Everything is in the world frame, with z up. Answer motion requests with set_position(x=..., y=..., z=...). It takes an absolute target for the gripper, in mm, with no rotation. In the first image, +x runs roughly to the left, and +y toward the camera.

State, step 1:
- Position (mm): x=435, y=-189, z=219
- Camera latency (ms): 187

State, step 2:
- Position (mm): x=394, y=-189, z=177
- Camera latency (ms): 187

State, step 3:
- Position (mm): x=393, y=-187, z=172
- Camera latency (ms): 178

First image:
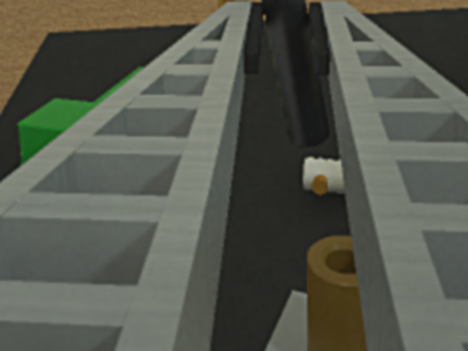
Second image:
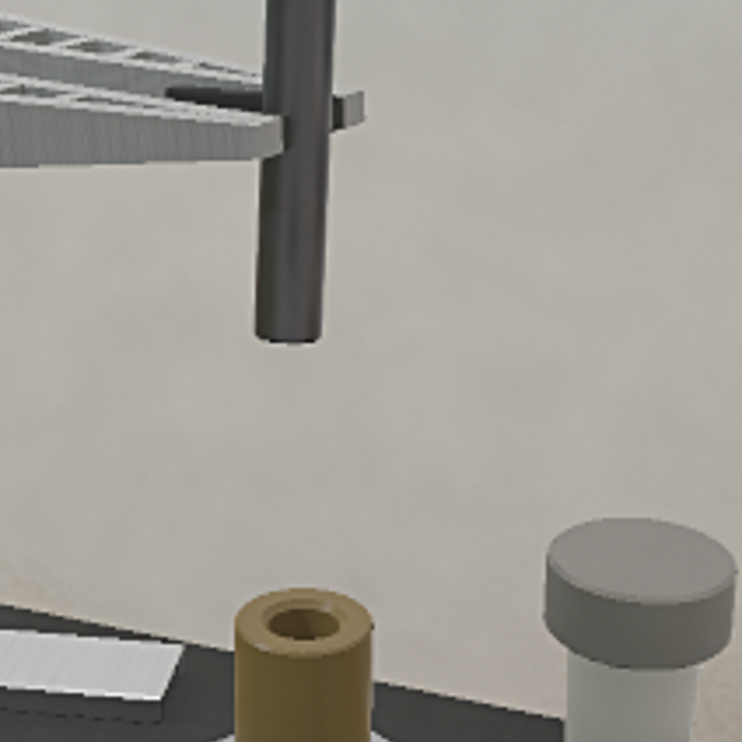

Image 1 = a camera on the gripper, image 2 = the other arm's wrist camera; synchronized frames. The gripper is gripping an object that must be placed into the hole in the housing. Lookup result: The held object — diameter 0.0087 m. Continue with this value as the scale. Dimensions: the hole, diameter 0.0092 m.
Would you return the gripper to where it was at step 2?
set_position(x=394, y=-189, z=177)

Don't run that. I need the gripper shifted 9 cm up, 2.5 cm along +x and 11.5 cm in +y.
set_position(x=418, y=-72, z=262)
